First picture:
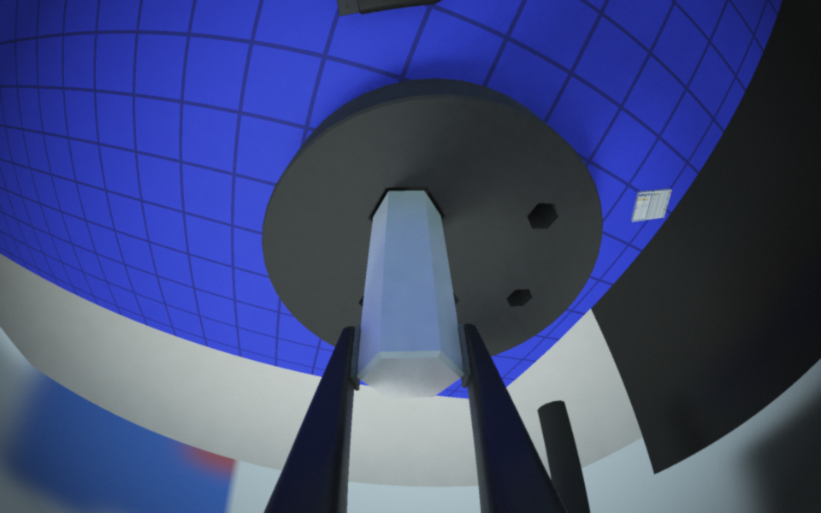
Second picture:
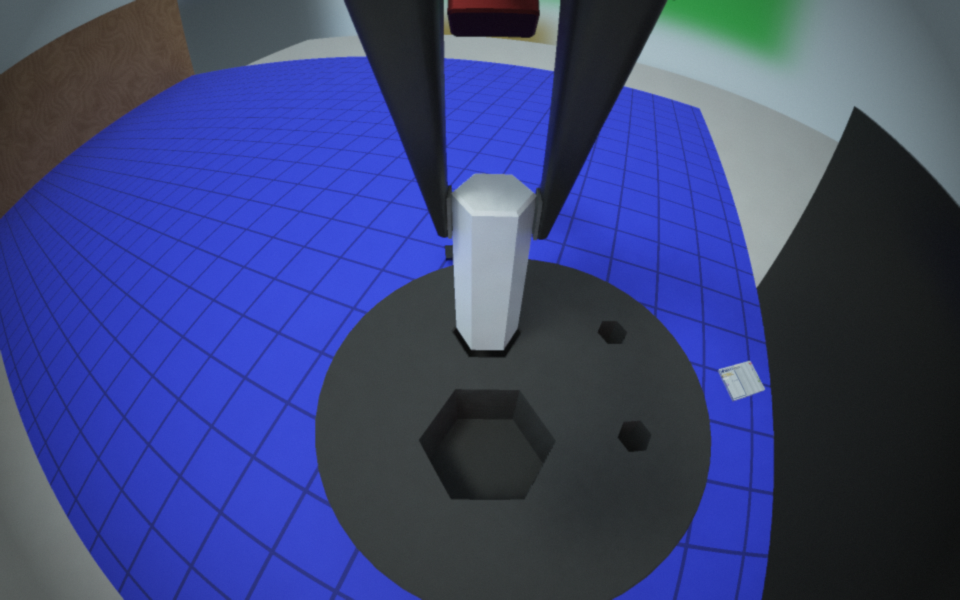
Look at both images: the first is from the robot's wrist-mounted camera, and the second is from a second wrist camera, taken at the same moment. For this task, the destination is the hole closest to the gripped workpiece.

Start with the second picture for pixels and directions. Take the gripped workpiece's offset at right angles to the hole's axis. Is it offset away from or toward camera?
Away

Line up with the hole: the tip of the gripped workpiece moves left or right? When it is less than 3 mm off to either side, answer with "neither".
neither

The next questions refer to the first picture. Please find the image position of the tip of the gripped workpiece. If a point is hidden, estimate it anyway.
(406, 214)

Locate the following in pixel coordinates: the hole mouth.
(407, 216)

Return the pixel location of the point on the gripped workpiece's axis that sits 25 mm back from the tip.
(407, 250)

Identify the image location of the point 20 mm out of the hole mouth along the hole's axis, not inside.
(407, 244)

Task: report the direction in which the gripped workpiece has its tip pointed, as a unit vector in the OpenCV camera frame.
[-0.02, -0.65, 0.76]

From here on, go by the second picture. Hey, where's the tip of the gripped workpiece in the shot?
(487, 329)

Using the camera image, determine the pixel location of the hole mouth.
(487, 331)

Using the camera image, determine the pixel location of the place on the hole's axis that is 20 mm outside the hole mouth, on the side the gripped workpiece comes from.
(488, 305)

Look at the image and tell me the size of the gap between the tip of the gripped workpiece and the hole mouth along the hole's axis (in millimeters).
0

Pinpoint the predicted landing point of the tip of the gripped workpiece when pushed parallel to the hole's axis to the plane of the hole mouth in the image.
(487, 329)

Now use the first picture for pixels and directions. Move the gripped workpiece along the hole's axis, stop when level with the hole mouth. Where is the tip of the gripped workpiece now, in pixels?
(406, 214)
